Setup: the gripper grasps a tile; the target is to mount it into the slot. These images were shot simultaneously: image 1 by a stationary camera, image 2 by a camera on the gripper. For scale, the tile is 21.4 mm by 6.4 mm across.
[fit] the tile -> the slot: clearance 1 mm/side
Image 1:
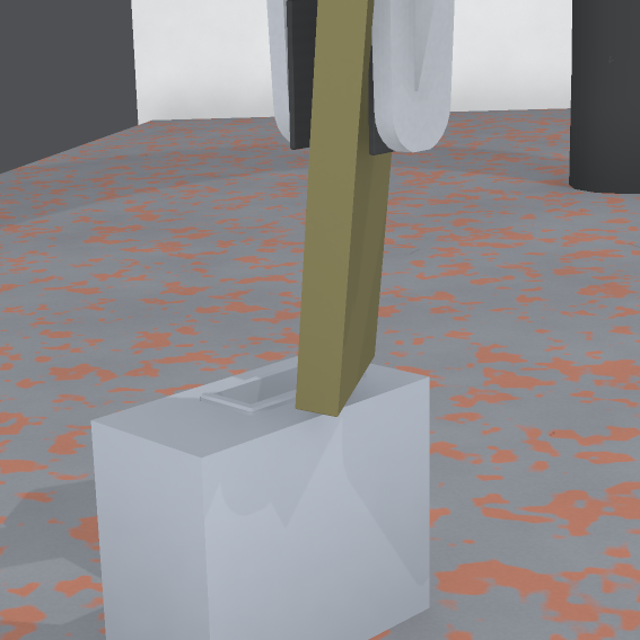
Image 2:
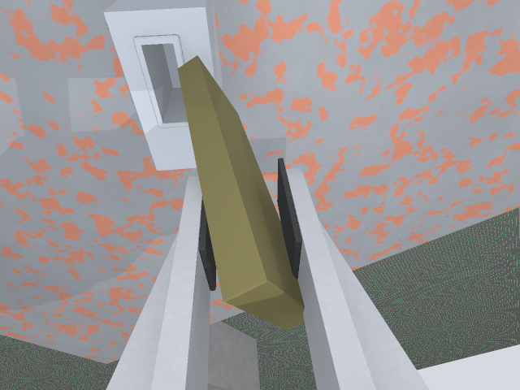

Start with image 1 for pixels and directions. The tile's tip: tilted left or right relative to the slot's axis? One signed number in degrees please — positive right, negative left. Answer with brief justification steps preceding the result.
Tip at (336, 382)
50 mm back along its center line: (359, 58)
If it were straight, that would be at (330, 49)
The difference has a component of 26.8 px right
At about 7.28 px/mm, that's 26.8 / 7.28 = 3.7 mm
Its rear end leans asin(3.7 / 50) = 4° that way, so its tip points left
Answer: -4

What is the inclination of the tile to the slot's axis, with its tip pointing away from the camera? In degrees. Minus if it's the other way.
11

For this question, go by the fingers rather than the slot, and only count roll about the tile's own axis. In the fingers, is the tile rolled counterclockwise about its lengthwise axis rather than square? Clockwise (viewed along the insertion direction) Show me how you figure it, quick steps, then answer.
Across its tip, its midline runs from (315, 378) to (356, 386)
Square in the fingers, that would run from (320, 375) to (352, 389)
So it's rolled about 26° counterclockwise
Answer: yes

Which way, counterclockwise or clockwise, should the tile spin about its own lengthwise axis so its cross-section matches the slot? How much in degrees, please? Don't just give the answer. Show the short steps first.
Across its tip, its midline runs from (315, 378) to (356, 386)
Matched to the slot, that would run from (320, 375) to (352, 389)
So it's rolled about 26° counterclockwise
Answer: clockwise, 26°

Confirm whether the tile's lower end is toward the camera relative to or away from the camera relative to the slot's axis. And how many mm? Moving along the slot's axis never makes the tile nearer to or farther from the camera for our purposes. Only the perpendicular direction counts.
toward, 9.2 mm

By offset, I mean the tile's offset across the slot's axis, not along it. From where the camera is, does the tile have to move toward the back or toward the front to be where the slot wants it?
back
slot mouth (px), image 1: (284, 381)
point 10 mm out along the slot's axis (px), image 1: (282, 322)
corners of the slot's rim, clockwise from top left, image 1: (213, 393), (314, 361), (352, 370), (251, 404)
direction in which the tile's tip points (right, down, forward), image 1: [0.02, 0.90, 0.44]
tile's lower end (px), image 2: (210, 92)
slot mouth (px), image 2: (167, 87)
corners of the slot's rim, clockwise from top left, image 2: (140, 45), (173, 43), (189, 121), (163, 123)
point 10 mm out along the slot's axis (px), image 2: (162, 103)
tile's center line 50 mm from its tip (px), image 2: (253, 230)
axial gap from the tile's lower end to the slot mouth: 2.6 mm
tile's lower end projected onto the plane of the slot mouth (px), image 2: (210, 88)
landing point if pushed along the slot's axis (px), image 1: (336, 398)
